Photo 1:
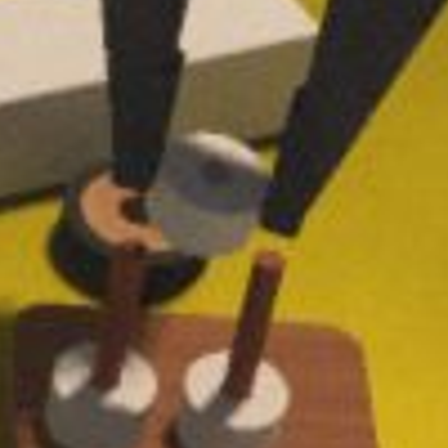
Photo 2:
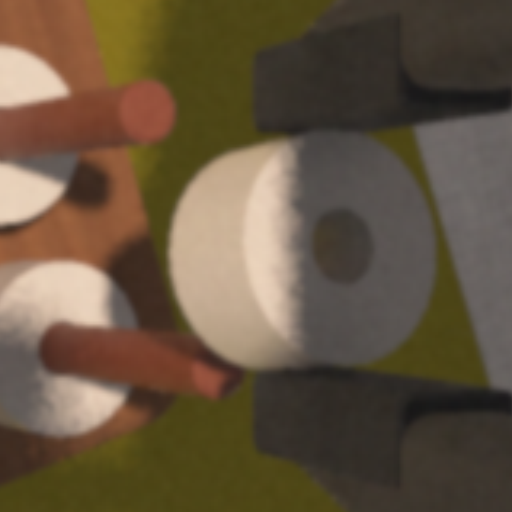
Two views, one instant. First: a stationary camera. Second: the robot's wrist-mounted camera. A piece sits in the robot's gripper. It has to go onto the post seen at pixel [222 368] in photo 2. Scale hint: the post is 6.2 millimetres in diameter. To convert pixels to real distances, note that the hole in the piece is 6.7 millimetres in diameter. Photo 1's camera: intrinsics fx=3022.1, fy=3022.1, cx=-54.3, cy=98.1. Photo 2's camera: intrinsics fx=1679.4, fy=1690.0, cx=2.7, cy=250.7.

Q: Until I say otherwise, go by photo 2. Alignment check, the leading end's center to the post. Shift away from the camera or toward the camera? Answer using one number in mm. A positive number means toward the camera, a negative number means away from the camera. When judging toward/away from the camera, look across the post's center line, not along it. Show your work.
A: Photo 2: leading end at x=262, y=259, post at x=222, y=368
Photo 1: leading end at x=199, y=217, post at x=133, y=247
Let g be the gap along the axis, d the offset away from photo 2's camera, and s the offset downward in photo 2
s ≈ -10.7 mm
In photo 2 it looks 2.6 mm out along the axis: 0.52 g + 0.85 d + 0.05 s = 2.6
In photo 1 it looks 8.0 mm out along the axis: 0.74 g - 0.66 d + 0.13 s = 8.0
Solving: g = 10.3 mm, d = -2.6 mm
So: -2.6
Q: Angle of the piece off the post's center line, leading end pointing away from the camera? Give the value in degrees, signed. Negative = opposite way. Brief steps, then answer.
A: If it were straight, the piece would be seen about 33° from end-on
It's seen about 35° from end-on
Its tail end leans 35 - 33 = 2° away from the camera, so its leading end points toward the camera
So: -2
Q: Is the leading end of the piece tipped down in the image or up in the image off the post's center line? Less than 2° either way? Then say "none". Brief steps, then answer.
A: Leading end at x=262, y=259
10 mm back along its center line: x=327, y=248
If it were straight, that would be at x=324, y=259
The difference has a component of 11.5 px up in the image
At about 11.4 px/mm, that's 11.5 / 11.4 = 1.0 mm
Its tail end leans asin(1.0 / 10) = 6° that way, so its leading end points down in the image
So: Down
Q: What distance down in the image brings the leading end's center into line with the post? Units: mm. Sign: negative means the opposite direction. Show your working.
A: Leading end at x=262, y=259, post at x=222, y=368
Gap along the axis ≈ 10.3 mm
Pushed straight on, it lands at x=205, y=258
Its miss has a component of 108.0 px up in the image
Scale that way ≈ 10.12 px/mm
Offset = 108.0 / 10.12 = 10.7 mm
So: 10.7
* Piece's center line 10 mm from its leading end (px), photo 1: x=213, y=181
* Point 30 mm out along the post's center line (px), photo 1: x=158, y=129
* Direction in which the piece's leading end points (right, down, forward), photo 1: [-0.20, 0.70, 0.69]
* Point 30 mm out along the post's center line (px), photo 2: x=411, y=391
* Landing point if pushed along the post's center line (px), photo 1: x=190, y=257
